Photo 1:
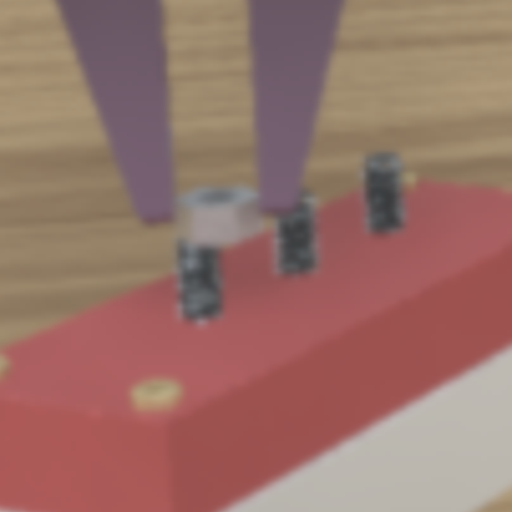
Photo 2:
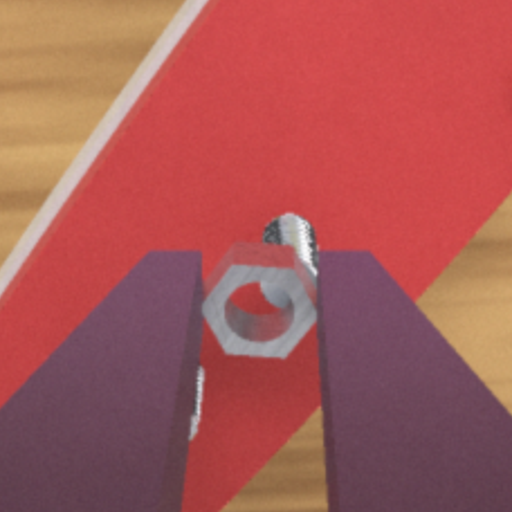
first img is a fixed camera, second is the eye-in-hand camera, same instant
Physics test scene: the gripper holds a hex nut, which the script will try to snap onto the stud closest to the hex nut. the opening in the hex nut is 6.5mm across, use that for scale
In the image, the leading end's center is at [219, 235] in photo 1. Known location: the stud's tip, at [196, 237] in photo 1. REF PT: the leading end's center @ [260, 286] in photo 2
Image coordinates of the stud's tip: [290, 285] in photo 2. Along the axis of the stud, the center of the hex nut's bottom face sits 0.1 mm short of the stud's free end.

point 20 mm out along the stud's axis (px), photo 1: [187, 87]
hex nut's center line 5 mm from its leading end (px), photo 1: [217, 197]
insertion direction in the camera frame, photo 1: [0.02, 0.98, 0.18]
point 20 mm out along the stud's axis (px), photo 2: [293, 405]
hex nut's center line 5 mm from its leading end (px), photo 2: [259, 311]
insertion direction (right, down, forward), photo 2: [0.00, -0.34, 0.94]
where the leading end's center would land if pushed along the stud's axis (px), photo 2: [260, 285]
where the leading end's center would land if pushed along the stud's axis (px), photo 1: [219, 236]

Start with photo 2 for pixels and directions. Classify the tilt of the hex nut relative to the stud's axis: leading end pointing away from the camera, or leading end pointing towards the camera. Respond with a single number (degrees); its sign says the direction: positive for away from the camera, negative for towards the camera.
0.0
